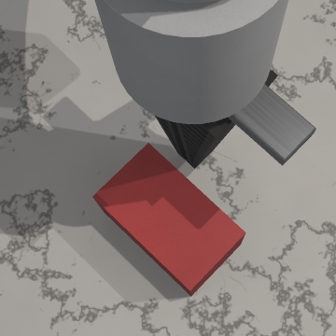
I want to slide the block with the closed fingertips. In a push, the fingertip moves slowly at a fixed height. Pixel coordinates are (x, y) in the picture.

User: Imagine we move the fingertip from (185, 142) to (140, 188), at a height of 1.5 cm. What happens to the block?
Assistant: It slides, and turns counterclockwise by about 30° (seen from above).
